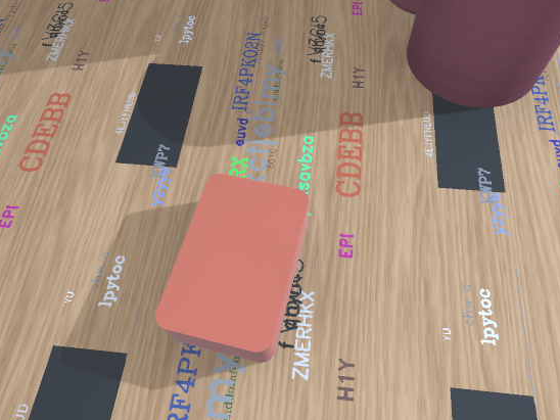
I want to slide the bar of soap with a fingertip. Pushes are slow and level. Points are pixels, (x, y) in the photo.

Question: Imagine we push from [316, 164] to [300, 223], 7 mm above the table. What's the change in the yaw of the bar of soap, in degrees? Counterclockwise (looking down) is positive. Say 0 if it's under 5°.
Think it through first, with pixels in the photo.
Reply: In the photo, it goes mostly down.
The center of mass is at [239, 263]. Projected to the push's height, it's at [240, 267].
The push's line passes right of the center of mass.
Pushing down, right of the center of mass, turns it clockwise.
Answer: -12
